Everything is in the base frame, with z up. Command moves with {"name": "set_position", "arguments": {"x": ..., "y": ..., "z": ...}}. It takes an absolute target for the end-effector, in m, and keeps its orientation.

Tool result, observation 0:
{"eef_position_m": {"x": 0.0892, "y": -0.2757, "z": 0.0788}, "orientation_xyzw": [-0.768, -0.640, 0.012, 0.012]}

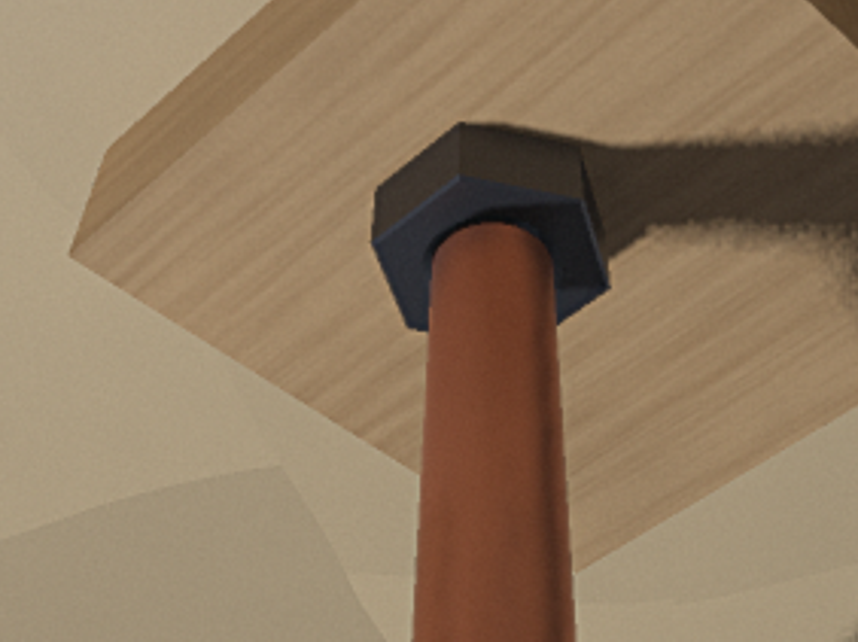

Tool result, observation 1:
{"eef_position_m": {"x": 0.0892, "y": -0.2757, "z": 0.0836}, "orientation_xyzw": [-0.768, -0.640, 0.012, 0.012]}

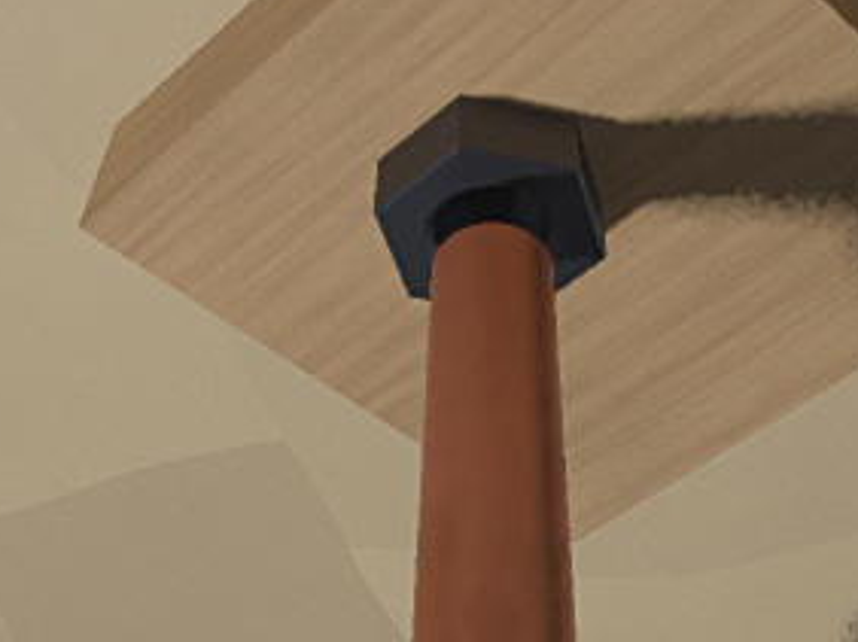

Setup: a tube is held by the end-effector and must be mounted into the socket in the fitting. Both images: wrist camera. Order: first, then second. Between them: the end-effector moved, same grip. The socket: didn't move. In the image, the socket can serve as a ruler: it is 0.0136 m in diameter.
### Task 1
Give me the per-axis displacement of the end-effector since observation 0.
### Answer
{"x": 0.0000, "y": 0.0000, "z": 0.0048}
